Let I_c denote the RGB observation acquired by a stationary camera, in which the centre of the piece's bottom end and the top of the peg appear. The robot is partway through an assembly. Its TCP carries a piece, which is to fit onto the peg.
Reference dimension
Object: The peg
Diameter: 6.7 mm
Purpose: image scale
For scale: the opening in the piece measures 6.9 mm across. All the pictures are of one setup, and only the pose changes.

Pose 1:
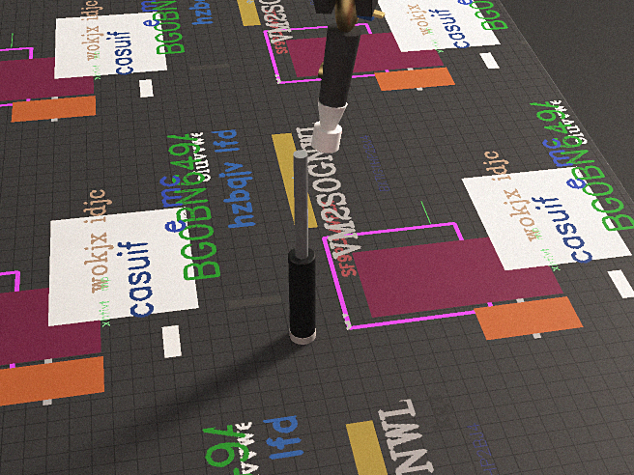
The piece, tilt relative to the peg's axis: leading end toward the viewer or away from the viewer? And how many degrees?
Toward, 7 degrees

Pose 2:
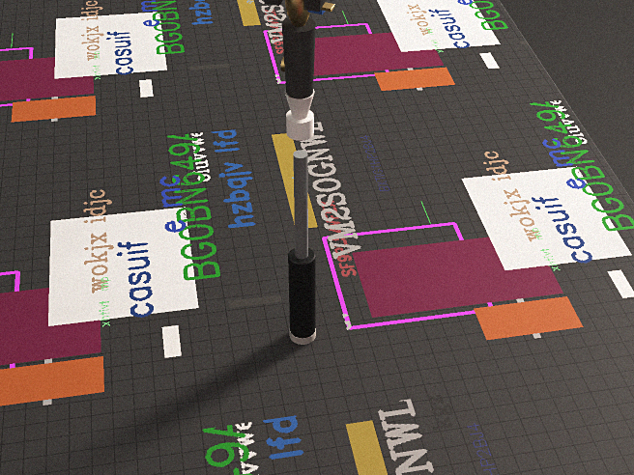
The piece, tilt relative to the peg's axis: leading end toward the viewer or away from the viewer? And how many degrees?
0 degrees

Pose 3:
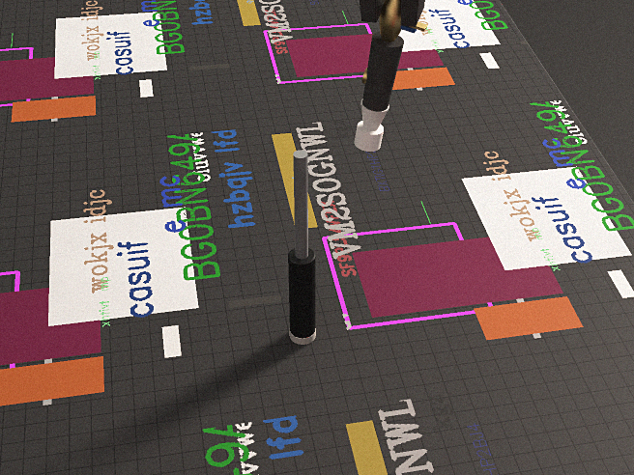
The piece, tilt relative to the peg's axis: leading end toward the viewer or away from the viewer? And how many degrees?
Toward, 2 degrees

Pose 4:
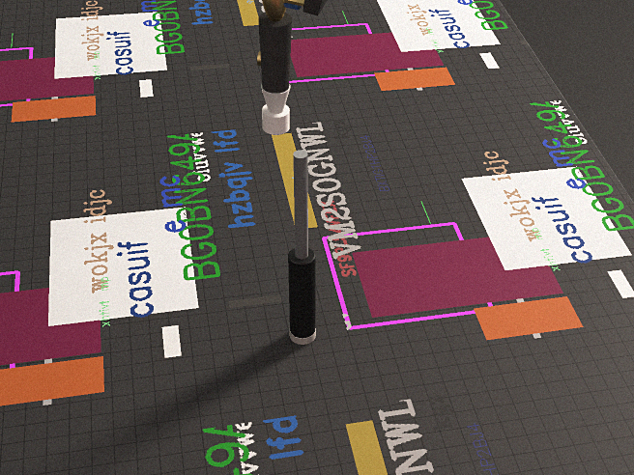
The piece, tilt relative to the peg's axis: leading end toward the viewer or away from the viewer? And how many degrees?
0 degrees

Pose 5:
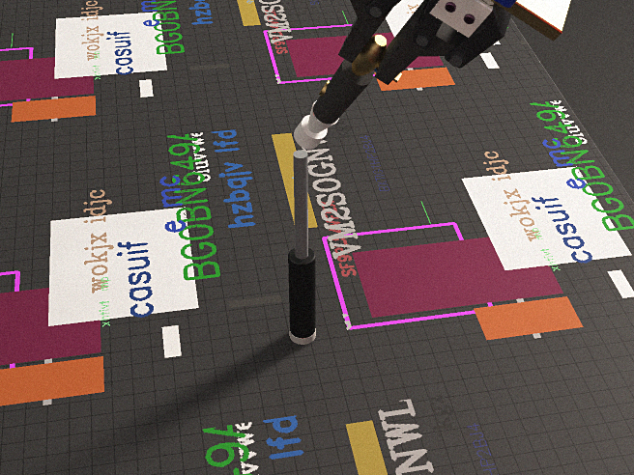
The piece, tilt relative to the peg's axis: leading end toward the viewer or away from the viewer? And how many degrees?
Away, 23 degrees

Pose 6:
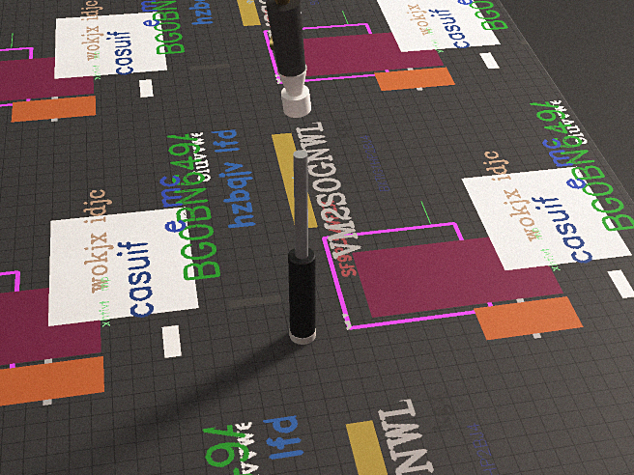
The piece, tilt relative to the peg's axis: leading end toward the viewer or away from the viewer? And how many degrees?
Away, 4 degrees
